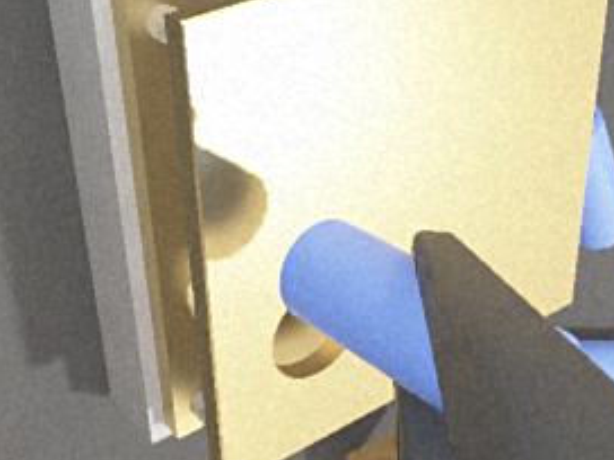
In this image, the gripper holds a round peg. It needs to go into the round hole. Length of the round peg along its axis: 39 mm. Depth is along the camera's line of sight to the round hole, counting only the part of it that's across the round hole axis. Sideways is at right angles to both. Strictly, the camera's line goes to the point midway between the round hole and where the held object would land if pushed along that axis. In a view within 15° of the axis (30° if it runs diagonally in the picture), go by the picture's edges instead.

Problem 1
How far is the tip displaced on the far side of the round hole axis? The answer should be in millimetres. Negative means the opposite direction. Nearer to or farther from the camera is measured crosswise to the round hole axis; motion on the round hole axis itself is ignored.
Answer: -23.0
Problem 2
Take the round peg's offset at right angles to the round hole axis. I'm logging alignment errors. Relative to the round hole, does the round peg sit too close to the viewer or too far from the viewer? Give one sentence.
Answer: It sits too close to the viewer.
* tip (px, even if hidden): [316, 265]
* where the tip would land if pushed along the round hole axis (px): [266, 230]
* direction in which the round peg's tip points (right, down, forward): [-0.51, -0.29, 0.81]
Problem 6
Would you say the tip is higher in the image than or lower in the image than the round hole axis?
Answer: higher
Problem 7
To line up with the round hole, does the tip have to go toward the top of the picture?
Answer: no
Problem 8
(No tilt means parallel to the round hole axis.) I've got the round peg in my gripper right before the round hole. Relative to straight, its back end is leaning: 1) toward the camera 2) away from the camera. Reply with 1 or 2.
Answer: 1
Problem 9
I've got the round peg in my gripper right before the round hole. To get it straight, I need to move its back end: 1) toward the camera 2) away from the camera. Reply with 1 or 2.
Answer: 2
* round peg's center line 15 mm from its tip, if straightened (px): [390, 318]
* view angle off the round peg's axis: 46°
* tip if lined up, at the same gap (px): [365, 368]
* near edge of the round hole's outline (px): [286, 309]
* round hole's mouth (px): [316, 330]
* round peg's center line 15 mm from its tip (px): [391, 309]
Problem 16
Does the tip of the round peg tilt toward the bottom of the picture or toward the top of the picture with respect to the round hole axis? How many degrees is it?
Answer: down, 4°
